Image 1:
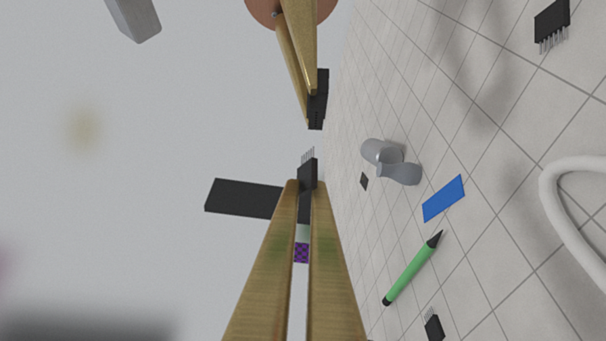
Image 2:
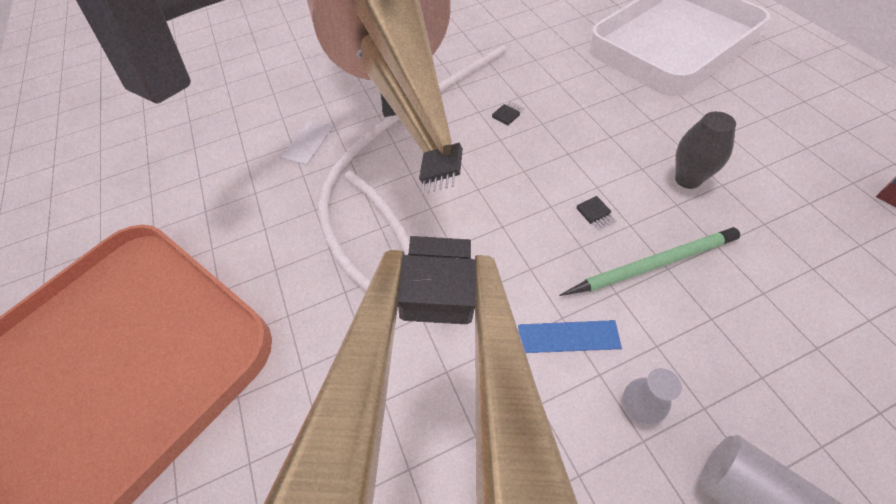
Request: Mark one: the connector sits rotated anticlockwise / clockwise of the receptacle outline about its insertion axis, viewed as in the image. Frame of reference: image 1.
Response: clockwise
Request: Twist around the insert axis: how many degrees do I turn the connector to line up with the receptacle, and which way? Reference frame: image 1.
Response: 27°, counterclockwise
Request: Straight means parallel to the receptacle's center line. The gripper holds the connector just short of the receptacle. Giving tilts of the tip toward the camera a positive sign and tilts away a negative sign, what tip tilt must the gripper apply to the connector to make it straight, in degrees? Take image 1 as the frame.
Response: -3°
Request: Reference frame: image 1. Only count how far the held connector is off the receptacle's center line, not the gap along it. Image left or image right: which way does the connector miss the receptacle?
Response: Image left
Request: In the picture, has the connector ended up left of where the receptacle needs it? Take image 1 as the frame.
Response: Yes
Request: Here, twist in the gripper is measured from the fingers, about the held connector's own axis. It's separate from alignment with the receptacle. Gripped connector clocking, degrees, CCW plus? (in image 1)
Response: -27°
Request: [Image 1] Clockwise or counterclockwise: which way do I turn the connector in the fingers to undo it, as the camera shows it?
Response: counterclockwise
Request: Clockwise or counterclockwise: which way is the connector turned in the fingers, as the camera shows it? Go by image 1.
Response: clockwise
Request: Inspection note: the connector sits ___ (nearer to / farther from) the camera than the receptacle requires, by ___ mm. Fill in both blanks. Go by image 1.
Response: Nearer to, 2.4 mm
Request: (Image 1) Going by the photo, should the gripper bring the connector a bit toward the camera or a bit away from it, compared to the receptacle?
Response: A bit away from the camera, 2.4 mm.
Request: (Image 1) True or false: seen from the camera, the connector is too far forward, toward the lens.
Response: True
